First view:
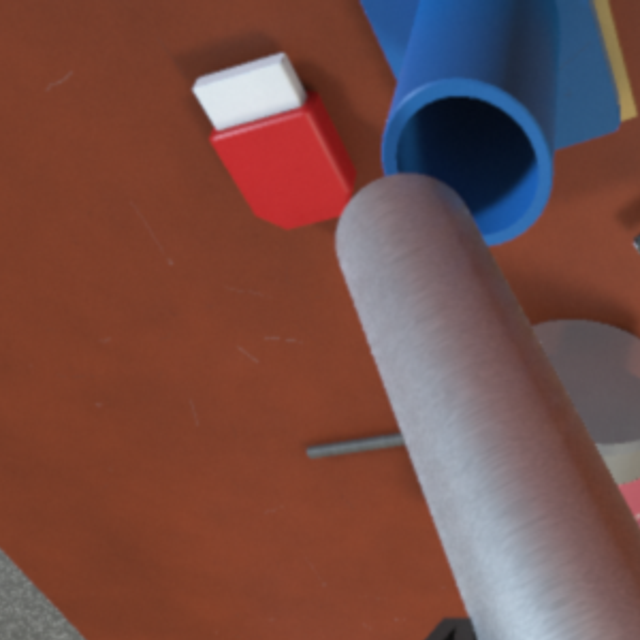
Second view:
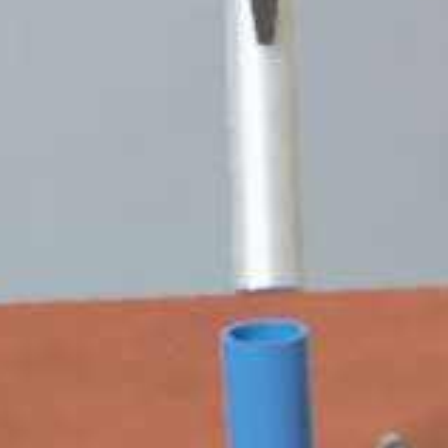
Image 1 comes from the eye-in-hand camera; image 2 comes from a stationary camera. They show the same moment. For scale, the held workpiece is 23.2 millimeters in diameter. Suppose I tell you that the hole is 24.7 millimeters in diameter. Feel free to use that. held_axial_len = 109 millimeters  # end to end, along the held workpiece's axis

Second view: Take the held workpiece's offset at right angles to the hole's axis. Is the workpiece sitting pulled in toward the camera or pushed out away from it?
Pulled in toward the camera, 10 mm.
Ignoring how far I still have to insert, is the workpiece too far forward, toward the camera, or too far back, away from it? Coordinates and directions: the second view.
It's too far forward.
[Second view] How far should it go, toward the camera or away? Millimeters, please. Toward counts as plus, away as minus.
-10 mm
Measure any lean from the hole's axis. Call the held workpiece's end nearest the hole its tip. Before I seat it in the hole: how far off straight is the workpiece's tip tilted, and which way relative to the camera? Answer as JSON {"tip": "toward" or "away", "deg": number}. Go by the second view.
{"tip": "toward", "deg": 21}
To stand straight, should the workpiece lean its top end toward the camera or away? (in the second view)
toward
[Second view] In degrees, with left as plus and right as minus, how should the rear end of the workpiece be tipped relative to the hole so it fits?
+2°
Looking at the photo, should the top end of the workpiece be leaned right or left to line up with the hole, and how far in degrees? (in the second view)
Left, 2°
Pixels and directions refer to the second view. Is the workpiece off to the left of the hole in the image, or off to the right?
It's off to the right.
